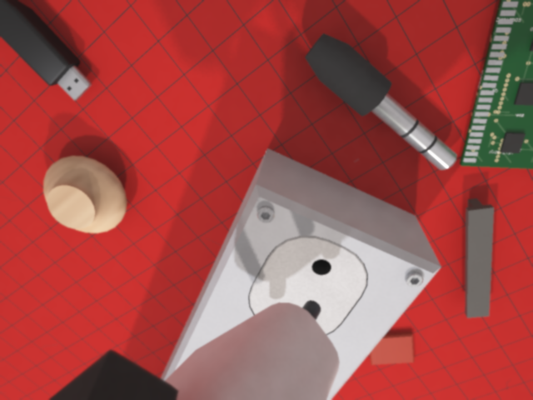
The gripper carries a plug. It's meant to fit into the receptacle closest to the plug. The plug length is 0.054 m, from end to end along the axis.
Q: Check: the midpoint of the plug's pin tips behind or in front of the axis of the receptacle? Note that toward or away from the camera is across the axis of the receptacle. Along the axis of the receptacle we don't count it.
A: Behind

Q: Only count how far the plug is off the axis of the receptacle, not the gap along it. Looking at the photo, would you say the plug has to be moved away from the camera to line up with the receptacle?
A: No

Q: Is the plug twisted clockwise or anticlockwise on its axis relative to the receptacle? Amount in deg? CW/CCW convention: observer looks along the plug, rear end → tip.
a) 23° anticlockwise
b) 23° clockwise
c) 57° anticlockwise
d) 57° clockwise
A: b

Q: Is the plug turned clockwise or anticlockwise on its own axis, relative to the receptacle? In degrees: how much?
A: 23° clockwise

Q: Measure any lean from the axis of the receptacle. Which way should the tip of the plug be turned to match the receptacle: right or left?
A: Left

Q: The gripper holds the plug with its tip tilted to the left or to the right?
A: The tip is tilted to the right.

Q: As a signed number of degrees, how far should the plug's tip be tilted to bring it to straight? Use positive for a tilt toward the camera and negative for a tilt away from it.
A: +10°

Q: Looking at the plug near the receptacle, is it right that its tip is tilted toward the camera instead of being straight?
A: No

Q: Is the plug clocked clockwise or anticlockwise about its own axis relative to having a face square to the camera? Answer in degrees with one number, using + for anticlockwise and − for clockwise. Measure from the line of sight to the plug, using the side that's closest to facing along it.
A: -20

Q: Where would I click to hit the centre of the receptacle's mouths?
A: (306, 291)

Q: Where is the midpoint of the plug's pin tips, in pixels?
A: (286, 321)

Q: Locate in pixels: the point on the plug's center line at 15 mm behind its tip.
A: (262, 356)

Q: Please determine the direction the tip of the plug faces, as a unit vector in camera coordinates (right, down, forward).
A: [0.42, -0.25, 0.87]

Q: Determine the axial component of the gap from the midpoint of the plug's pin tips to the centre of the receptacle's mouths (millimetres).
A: 10.4

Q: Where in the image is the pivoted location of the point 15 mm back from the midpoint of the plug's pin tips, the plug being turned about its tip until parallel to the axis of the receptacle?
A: (282, 369)

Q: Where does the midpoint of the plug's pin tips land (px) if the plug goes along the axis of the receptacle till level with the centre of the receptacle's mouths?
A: (288, 295)
